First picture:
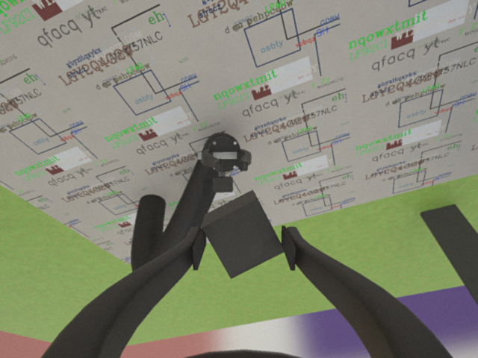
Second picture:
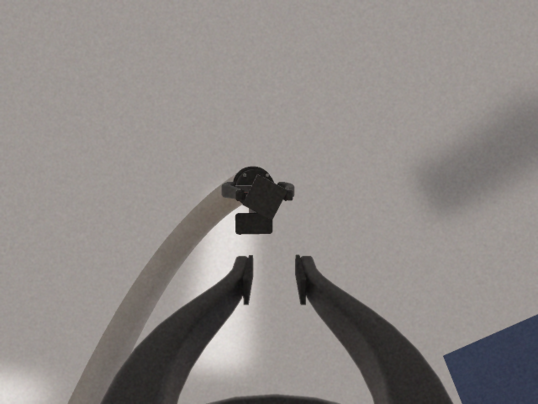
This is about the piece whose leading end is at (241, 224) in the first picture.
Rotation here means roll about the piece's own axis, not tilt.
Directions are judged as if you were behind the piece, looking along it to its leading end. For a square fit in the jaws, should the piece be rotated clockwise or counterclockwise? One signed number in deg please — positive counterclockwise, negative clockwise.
-27

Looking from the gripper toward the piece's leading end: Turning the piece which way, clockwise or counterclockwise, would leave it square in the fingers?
clockwise

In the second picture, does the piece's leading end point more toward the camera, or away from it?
toward

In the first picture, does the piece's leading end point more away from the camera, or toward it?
away

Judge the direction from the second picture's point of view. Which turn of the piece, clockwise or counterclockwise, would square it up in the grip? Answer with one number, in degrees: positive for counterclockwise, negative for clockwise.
27

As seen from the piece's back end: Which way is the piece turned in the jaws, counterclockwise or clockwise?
counterclockwise
